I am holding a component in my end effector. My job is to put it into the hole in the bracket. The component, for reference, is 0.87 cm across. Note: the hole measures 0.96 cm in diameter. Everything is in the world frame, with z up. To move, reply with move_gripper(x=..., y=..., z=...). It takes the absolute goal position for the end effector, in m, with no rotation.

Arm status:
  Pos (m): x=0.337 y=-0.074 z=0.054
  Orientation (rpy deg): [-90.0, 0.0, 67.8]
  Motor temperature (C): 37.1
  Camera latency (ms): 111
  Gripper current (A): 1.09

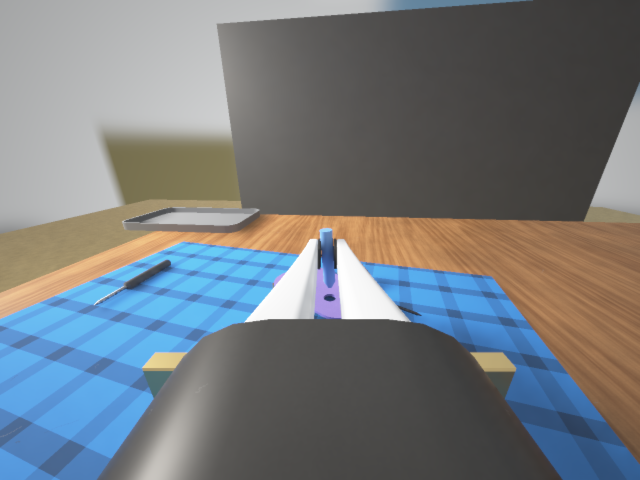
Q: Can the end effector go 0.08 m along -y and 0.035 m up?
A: move_gripper(x=0.337, y=-0.154, z=0.089)
